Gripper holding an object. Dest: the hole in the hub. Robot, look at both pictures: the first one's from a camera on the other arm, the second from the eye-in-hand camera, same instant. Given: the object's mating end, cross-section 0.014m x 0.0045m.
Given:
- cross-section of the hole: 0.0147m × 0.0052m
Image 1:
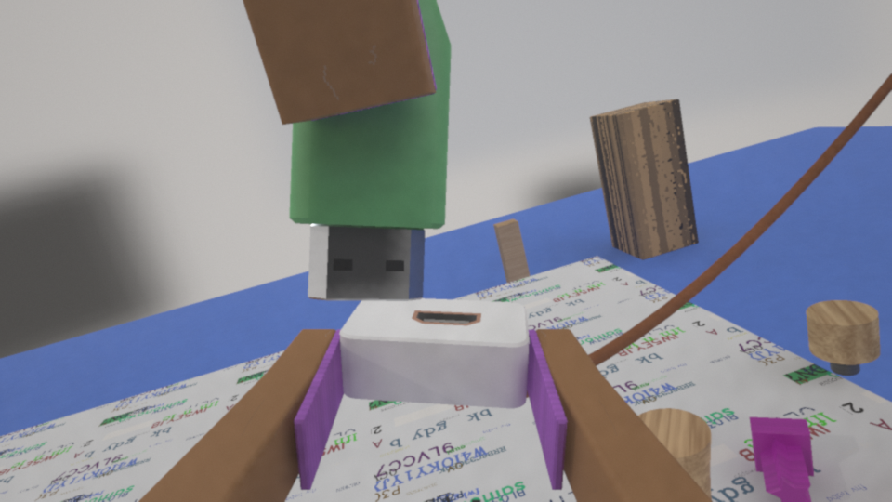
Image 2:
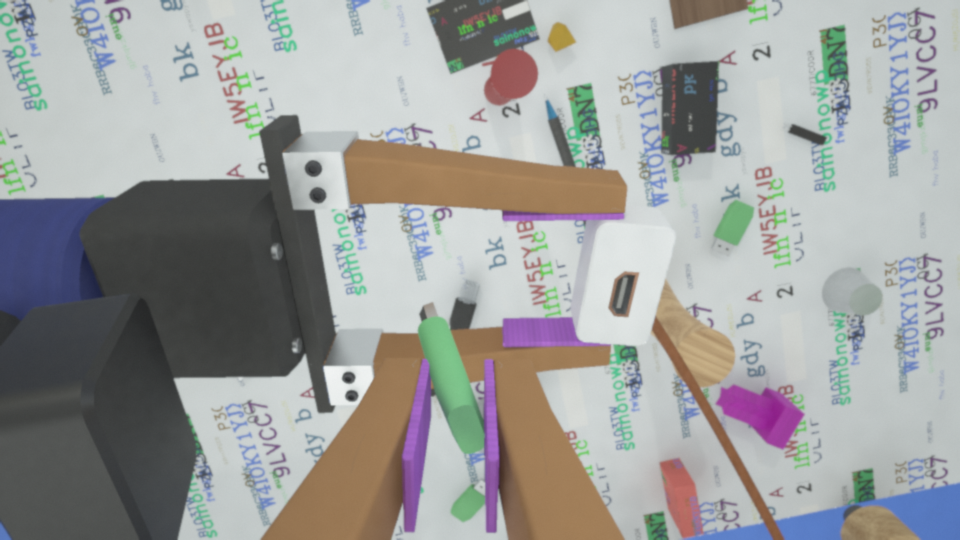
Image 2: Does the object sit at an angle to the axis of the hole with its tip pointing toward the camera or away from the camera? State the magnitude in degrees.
Toward, 4°

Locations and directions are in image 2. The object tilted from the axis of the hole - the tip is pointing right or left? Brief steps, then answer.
Tip at (432, 324)
30 mm back along its center line: (458, 403)
If it were straight, that would be at (420, 404)
The difference has a component of 36.5 px right
At about 4.55 px/mm, that's 36.5 / 4.55 = 8.0 mm
Its rear end leans asin(8.0 / 30) = 15° that way, so its tip points left
=> Left

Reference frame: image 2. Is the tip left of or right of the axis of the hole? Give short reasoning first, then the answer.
Tip at (432, 324), hole at (622, 294)
Gap along the axis ≈ 28.7 mm
Pushed straight in, it lands at (440, 271)
Its miss has a component of 177.0 px left
Scale that way ≈ 3.21 px/mm
Offset = 177.0 / 3.21 = 55.1 mm
=> Left

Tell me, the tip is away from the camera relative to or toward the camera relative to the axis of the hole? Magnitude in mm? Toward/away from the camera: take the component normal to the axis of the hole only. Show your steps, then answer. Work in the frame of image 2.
Image 2: tip at (432, 324), hole at (622, 294)
Image 1: tip at (366, 298), hole at (446, 318)
Let g be the gap along the axis, d the offset away from image 2's camera, and s the offset to the right in image 2
s ≈ -55.1 mm
In image 2 it looks -9.9 mm out along the axis: 0.56 g + 0.8 d + 0.22 s = -9.9
In image 1 it looks 2.4 mm out along the axis: 0.91 g + 0.05 d + 0.41 s = 2.4
Solving: g = 28.4 mm, d = -17.1 mm
=> Toward, 17.1 mm

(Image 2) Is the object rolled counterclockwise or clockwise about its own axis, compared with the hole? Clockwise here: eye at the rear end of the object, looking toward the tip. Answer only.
Counterclockwise

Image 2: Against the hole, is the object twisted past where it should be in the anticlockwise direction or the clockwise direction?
anticlockwise

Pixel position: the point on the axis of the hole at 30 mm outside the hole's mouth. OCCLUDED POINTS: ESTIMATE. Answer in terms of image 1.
(446, 197)

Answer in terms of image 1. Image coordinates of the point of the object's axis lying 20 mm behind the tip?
(372, 137)

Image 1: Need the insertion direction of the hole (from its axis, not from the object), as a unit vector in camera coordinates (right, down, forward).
[0.00, 0.96, 0.27]

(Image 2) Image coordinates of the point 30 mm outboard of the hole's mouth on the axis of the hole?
(646, 353)

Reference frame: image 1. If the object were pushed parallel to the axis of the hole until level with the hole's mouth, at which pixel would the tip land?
(375, 491)

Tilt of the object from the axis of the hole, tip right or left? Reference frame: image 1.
Left

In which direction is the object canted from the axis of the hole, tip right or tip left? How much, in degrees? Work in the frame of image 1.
Left, 3°
